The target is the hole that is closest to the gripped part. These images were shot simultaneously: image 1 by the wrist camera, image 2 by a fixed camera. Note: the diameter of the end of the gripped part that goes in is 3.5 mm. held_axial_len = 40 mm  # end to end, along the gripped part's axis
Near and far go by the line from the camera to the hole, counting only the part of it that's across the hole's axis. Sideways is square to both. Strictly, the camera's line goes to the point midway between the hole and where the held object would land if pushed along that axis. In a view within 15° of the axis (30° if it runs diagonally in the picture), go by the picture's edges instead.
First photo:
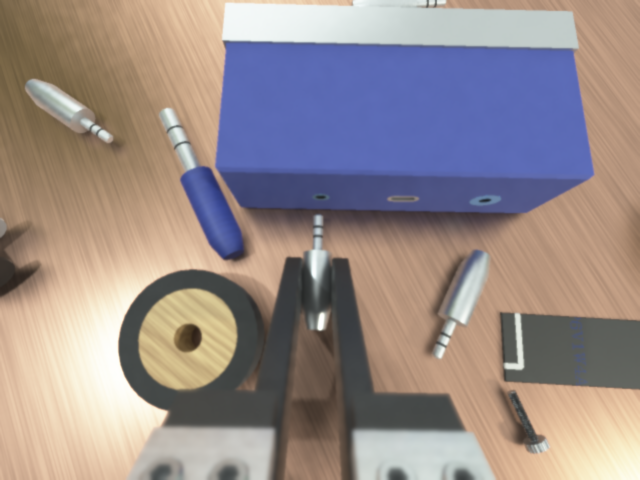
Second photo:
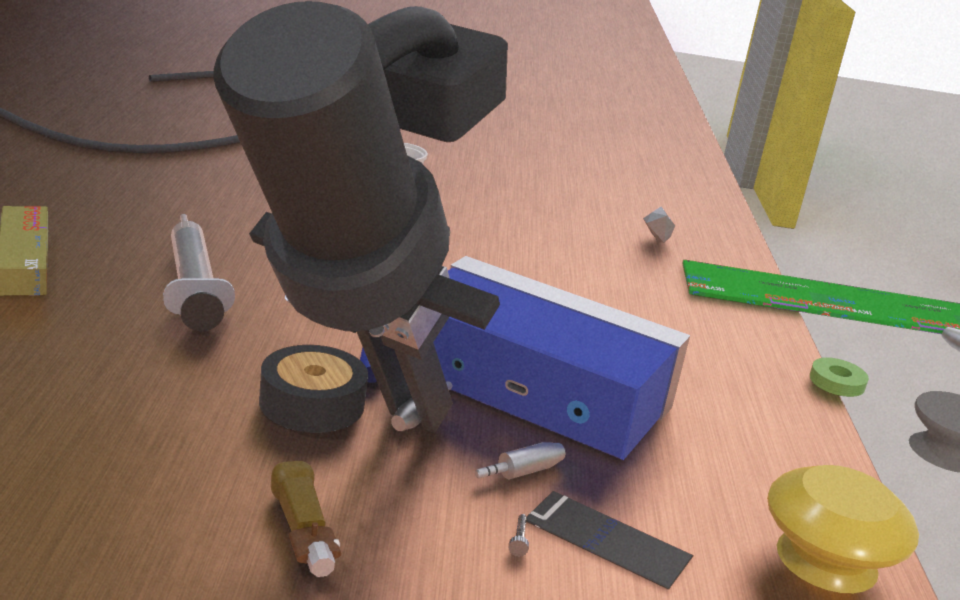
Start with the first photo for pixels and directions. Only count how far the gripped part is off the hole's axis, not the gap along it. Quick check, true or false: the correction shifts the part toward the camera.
True
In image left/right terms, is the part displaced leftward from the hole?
Yes
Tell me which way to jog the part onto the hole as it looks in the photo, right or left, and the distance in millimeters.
Right, 0.8 millimeters
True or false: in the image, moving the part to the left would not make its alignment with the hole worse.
False
